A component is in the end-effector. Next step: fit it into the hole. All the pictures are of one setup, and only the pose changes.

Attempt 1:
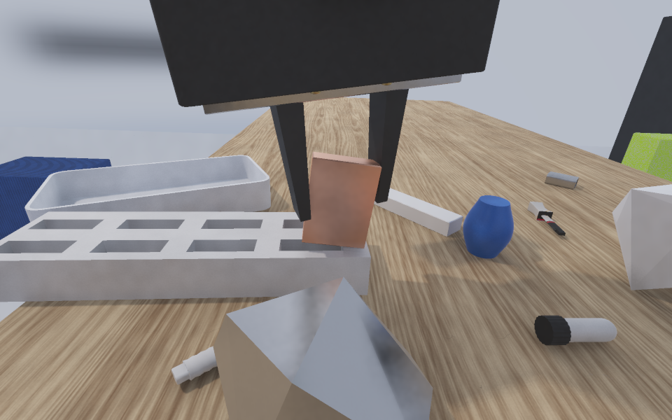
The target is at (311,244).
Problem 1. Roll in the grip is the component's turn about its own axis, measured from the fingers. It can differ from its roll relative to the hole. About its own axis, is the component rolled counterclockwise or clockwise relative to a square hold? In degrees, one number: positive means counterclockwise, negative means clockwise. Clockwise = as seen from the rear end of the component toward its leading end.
-17.9

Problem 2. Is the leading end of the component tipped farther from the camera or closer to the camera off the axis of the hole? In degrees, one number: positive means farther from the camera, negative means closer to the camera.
-0.7

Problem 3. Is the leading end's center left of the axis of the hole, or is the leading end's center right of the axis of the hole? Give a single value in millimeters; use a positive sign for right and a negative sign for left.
13.0

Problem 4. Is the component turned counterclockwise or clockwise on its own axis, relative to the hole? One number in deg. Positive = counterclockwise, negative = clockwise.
-0.5

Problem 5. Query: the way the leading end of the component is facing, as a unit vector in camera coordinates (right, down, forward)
[-0.15, 0.90, 0.40]

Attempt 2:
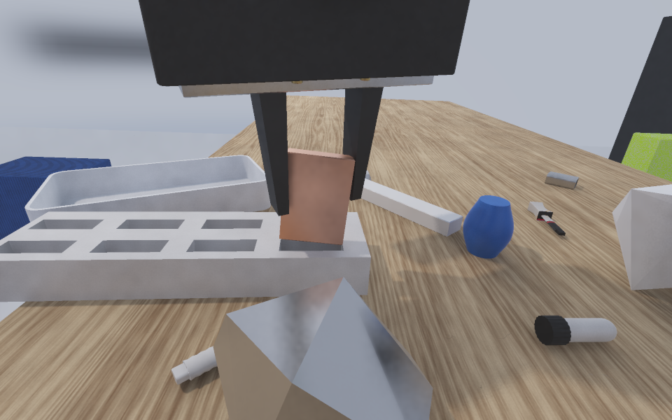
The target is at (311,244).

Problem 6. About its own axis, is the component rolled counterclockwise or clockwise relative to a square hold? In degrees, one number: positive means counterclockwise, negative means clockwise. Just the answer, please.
-25.0

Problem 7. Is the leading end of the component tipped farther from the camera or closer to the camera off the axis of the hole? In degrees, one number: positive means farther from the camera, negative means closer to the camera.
-4.0

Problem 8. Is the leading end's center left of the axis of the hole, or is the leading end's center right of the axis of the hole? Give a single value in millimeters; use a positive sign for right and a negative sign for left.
0.0

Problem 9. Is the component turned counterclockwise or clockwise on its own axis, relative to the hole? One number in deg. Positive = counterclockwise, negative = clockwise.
-2.4

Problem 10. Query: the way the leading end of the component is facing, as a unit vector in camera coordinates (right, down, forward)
[-0.13, 0.93, 0.34]
